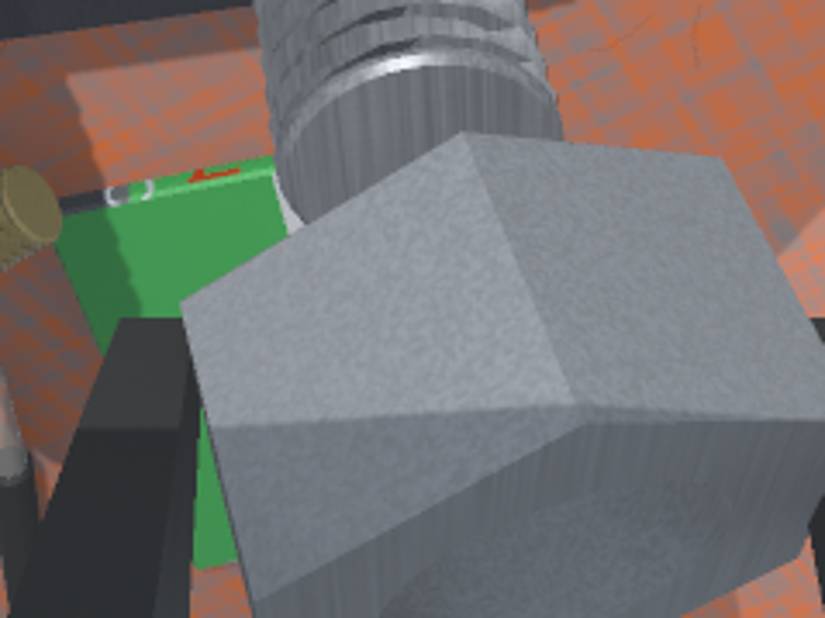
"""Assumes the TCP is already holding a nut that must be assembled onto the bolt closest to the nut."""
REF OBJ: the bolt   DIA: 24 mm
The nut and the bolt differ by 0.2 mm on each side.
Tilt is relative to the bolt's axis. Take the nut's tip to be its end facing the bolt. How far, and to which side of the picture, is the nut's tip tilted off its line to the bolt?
8° to the left
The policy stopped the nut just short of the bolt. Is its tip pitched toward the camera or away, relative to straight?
Its tip is pitched toward the camera.
